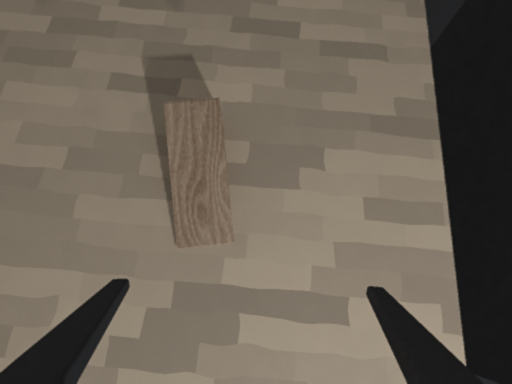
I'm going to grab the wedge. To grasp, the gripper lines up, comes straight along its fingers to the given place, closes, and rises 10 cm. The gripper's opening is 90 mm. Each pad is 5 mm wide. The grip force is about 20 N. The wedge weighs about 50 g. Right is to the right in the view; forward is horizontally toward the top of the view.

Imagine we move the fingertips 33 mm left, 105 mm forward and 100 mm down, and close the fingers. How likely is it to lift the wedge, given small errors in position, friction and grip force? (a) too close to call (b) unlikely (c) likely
c
